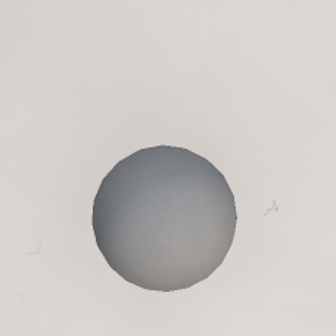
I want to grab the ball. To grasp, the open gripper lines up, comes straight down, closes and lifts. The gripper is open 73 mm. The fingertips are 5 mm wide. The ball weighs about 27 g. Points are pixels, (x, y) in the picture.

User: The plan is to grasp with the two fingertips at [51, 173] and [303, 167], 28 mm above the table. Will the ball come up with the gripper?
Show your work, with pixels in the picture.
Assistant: Way in: clear.
The fingers overlap it by 11 mm from their tips.
They meet a corner or a slope.
That's too steep for friction to hold.
Answer: No
